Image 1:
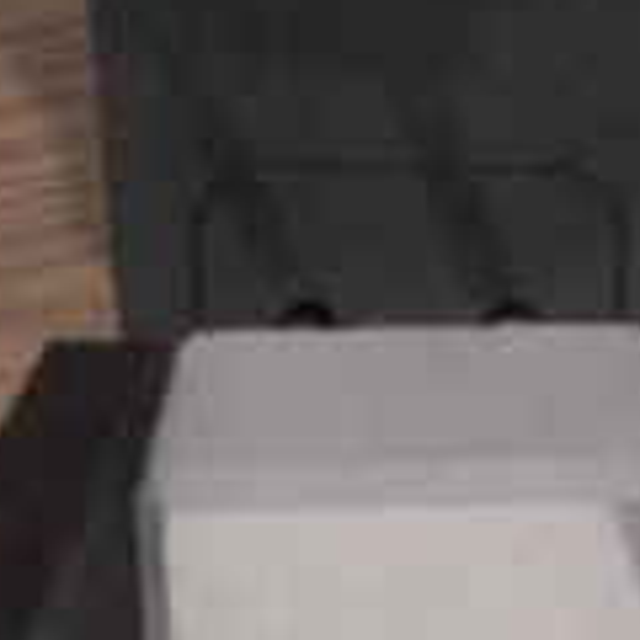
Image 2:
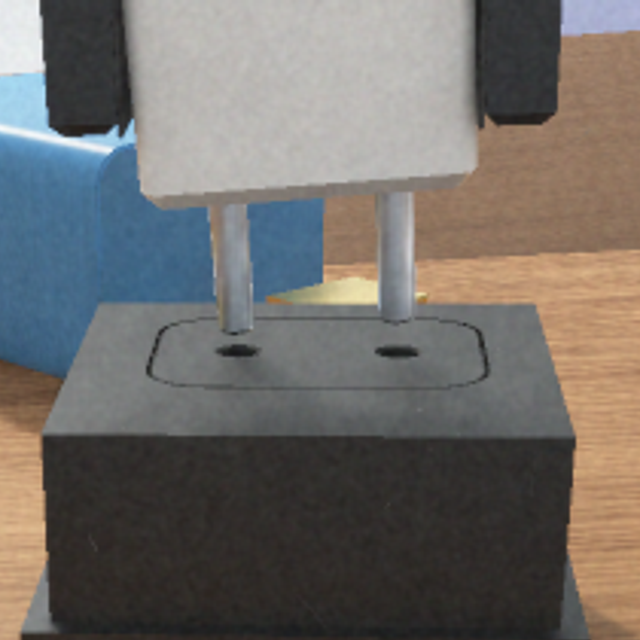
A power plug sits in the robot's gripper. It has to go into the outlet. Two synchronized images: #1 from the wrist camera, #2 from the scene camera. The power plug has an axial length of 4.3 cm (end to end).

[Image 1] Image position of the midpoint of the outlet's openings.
(408, 326)
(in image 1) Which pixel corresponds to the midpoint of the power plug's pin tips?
(409, 339)
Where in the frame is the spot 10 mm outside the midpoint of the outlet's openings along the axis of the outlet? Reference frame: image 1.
(404, 375)
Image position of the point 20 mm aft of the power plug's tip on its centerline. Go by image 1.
(419, 435)
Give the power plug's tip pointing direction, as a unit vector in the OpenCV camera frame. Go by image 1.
[-0.05, -0.33, 0.94]
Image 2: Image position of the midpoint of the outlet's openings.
(318, 351)
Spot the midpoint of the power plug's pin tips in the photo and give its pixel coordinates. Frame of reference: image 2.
(317, 324)
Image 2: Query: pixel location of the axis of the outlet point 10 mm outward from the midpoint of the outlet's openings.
(319, 265)
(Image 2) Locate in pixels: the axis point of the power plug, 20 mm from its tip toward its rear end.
(307, 149)
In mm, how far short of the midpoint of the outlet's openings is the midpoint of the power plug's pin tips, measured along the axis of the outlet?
3.2 mm
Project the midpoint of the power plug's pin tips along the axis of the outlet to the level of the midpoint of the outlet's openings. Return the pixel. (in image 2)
(316, 351)
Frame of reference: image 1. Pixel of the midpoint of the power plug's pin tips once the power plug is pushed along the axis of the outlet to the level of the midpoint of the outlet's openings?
(410, 324)
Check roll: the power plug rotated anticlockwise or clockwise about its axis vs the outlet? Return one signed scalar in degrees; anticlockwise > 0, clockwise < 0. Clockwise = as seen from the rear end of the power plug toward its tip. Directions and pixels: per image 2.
0
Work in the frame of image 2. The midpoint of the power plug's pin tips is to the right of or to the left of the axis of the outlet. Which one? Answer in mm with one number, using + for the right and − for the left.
-0.2
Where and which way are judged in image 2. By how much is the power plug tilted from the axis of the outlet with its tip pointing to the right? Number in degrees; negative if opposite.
+4
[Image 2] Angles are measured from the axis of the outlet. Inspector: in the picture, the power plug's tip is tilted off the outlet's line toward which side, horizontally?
Right
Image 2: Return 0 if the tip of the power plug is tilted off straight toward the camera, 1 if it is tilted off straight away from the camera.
1
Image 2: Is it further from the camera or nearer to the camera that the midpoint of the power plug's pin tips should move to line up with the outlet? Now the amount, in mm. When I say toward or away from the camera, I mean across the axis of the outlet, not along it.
0.2 mm further
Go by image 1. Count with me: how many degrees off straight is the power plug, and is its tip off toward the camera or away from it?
4 degrees, away from the camera.
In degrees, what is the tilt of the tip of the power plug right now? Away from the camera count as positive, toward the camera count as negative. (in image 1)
+4°
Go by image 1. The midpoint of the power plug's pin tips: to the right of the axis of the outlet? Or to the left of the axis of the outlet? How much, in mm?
0.2 mm right
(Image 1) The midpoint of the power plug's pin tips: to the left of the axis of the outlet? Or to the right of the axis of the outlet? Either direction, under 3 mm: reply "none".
none
